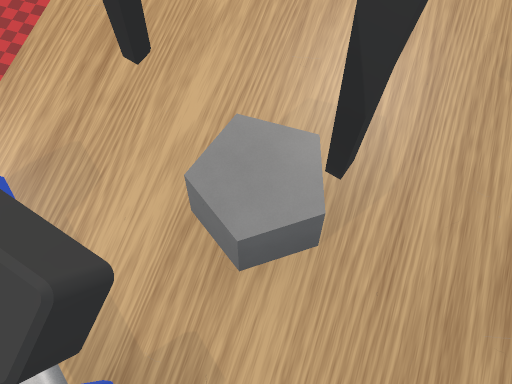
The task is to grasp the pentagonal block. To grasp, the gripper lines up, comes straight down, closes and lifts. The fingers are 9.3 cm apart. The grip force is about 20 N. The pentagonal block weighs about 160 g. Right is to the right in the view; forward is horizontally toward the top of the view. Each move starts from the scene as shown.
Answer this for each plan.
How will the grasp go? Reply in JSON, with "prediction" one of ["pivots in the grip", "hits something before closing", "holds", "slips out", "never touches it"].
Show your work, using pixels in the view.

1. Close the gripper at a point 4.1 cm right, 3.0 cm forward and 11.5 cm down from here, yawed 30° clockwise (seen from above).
Open fingertips: (273, 118) and (348, 243)
Their height above the table: 1.2 cm
Way in: clear.
The fingers overlap it by 3.2 cm from their tips.
They meet a corner or a slope.
That's too steep for friction to hold.
Answer: {"prediction": "slips out"}

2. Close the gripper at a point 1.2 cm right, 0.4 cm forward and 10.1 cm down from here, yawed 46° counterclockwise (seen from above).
Open fingertips: (177, 223) and (342, 191)
Their height above the table: 2.6 cm
Way in: clear.
The fingers overlap it by 1.8 cm from their tips.
Width at the pads: 6.5 cm
Once gripped, the pads press on it about 20° from head-on.
Weight: about 160 g
Center of mass: (260, 192), 1.1 cm horizontally from the middle of where it's gripped
The pads can hold that.
Answer: {"prediction": "holds"}

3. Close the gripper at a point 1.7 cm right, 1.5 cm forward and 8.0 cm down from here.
Open fingertips: (199, 130) and (345, 215)
Their height above the table: 4.7 cm
Way in: clear.
Between the pads: nothing. They close 0.3 cm short of it.
Answer: {"prediction": "never touches it"}

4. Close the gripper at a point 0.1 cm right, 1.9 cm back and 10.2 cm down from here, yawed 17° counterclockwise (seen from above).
Open fingertips: (159, 224) and (325, 271)
Their height above the table: 2.5 cm
Way in: clear.
The fingers overlap it by 1.9 cm from their tips.
They meet a corner or a slope.
That's too steep for friction to hold.
Answer: {"prediction": "slips out"}

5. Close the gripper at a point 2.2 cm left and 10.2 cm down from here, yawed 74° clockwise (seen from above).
Open fingertips: (169, 292) and (226, 146)
Their height above the table: 2.4 cm
Way in: a finger hits the pentagonal block at (224, 128).
Answer: {"prediction": "hits something before closing"}
